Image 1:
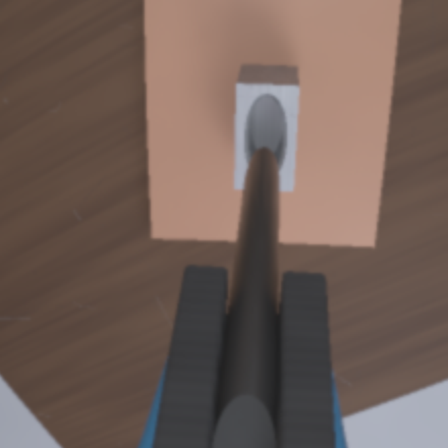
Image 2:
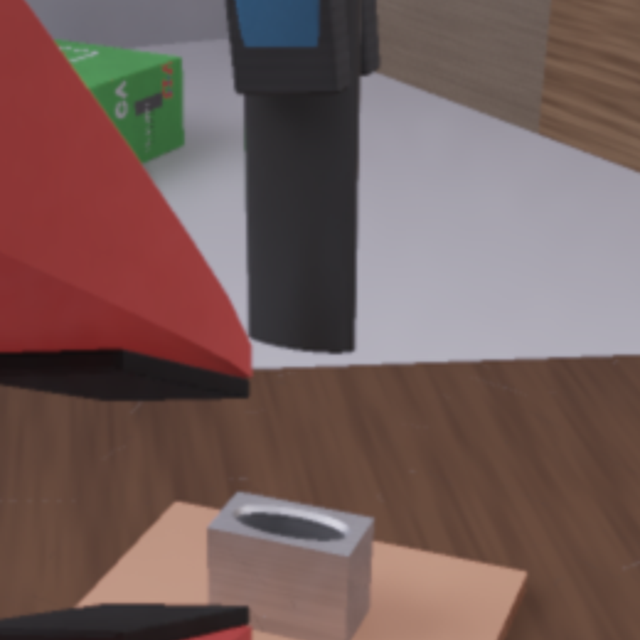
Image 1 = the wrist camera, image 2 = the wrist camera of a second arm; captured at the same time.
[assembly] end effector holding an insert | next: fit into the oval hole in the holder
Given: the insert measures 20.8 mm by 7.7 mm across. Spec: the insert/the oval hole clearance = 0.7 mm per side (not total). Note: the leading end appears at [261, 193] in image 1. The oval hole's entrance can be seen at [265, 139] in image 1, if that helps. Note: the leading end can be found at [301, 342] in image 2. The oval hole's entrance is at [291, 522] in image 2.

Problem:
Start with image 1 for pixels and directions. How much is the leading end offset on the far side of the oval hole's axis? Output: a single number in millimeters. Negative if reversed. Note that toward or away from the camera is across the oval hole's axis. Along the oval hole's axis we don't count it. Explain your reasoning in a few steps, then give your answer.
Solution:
Image 1: leading end at [261, 193], oval hole at [265, 139]
Image 2: leading end at [301, 342], oval hole at [291, 522]
Let g be the gap along the axis, d the offset away from image 1's camera, and s the offset to the right in image 1
s ≈ -0.1 mm
In image 1 it looks 11.3 mm out along the axis: 0.33 g + 0.94 d = 11.3
In image 2 it looks 32.6 mm out along the axis: 0.87 g + 0.19 d - 0.46 s = 32.6
Solving: g = 37.7 mm, d = -1.2 mm
Answer: -1.2
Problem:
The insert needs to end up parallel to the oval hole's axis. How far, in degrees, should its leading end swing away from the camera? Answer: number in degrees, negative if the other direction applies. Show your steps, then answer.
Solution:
If it were straight, the insert would be seen about 24° from end-on
It's seen about 25° from end-on
Its back end leans 25 - 24 = 1° further from the camera, so its leading end points nearer to the camera
Answer: 1
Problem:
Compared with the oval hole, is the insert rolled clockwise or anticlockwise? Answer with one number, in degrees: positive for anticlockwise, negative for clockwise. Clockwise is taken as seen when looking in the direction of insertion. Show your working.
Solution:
Across its leading end, its midline runs from [242, 192] to [279, 194]
Matched to the oval hole, that would run from [242, 193] to [279, 194]
So it's rolled about 2° clockwise
Answer: -2
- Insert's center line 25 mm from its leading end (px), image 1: [257, 253]
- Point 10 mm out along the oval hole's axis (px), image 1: [264, 152]
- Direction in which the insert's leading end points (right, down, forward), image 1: [0.00, -0.58, 0.81]
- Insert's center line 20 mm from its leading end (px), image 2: [301, 235]
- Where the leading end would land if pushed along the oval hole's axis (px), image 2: [297, 524]
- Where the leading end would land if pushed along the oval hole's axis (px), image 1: [265, 134]
